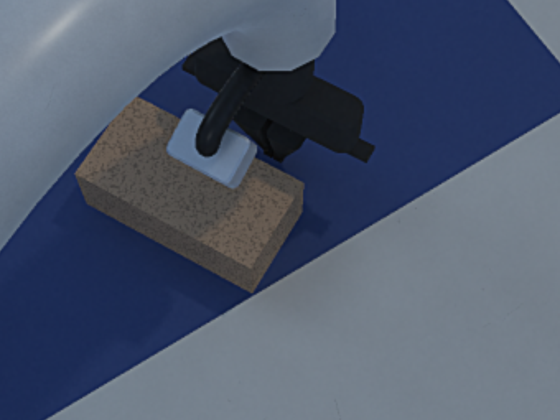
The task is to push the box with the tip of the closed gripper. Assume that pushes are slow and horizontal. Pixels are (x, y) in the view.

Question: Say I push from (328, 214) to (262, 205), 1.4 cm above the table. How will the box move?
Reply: It slides along with almost no turn.
